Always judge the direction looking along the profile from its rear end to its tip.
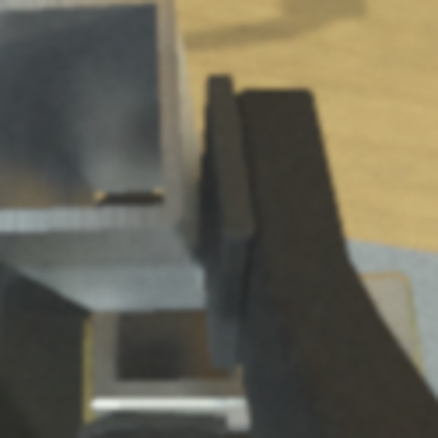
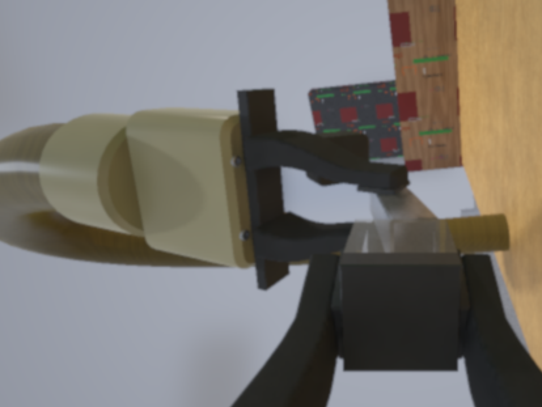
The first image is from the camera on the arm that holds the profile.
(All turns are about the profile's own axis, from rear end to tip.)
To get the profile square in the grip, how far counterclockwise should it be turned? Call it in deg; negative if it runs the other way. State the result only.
-1

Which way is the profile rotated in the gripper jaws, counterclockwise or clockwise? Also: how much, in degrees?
1° counterclockwise
